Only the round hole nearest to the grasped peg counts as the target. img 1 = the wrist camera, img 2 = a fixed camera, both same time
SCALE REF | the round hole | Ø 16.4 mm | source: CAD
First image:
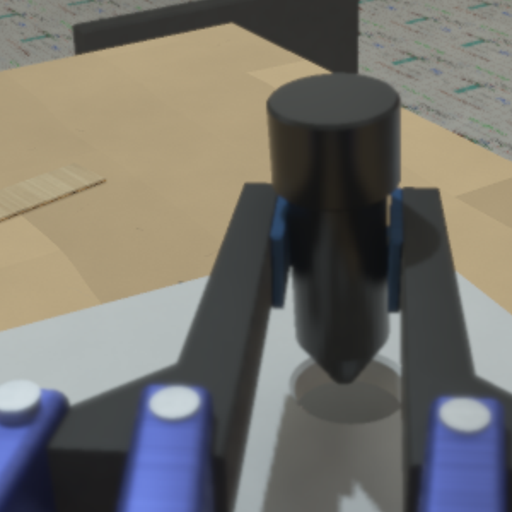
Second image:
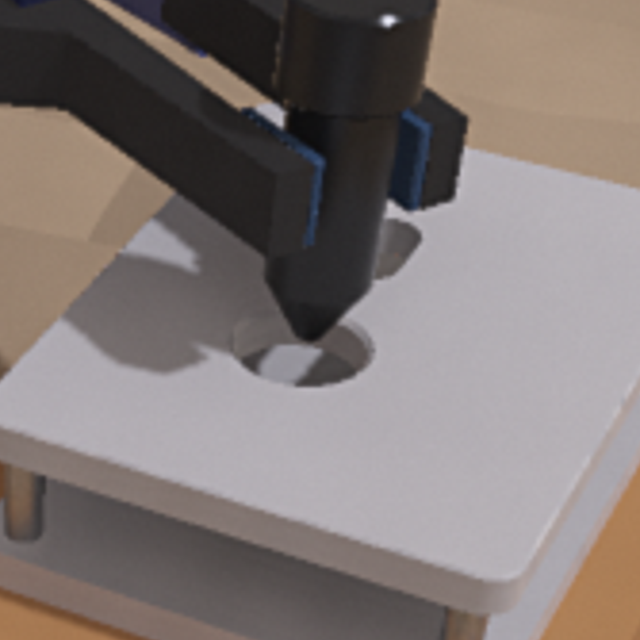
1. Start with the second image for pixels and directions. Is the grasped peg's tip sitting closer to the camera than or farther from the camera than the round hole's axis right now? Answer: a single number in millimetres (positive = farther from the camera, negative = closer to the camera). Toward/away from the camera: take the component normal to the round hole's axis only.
1
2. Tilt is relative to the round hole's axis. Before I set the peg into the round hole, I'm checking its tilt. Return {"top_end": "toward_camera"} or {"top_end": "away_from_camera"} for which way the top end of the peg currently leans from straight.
{"top_end": "away_from_camera"}
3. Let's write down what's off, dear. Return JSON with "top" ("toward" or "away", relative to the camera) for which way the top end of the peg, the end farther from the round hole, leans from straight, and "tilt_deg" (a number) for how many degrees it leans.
{"top": "away", "tilt_deg": 3}
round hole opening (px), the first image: [350, 384]
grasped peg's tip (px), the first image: [344, 377]
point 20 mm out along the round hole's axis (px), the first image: [352, 266]
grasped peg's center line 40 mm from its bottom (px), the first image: [334, 125]
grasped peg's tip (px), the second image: [308, 334]
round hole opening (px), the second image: [301, 345]
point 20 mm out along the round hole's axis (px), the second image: [321, 201]
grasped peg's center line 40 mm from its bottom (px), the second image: [358, 22]
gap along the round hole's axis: 1 mm
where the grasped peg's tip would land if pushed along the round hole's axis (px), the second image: [307, 343]
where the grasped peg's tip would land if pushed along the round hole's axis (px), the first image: [344, 384]
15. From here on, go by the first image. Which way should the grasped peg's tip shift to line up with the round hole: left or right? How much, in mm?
right, 1 mm
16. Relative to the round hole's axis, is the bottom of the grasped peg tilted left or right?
right
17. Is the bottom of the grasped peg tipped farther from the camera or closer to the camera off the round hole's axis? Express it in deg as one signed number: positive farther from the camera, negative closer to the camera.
2
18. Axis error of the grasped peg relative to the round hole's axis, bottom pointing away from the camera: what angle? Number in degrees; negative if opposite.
2
